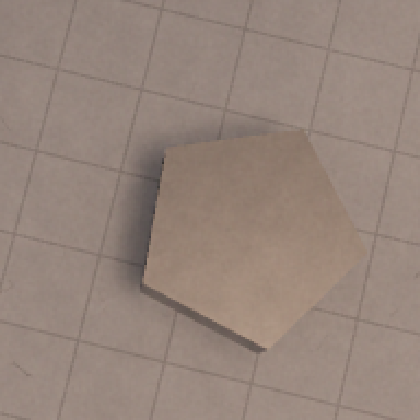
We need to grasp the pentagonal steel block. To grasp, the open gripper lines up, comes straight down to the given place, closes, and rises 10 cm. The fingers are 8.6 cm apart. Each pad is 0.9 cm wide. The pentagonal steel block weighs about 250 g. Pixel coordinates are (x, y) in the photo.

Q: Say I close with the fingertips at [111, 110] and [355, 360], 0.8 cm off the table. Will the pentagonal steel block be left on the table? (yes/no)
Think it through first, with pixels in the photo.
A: Way in: clear.
The fingers overlap it by 0.9 cm from their tips.
Width at the pads: 5.0 cm
Once gripped, the pads press on it head-on.
Weight: about 250 g
Center of mass: [245, 237], 0.3 cm horizontally from the middle of where it's gripped
The pads can hold that.
Answer: no
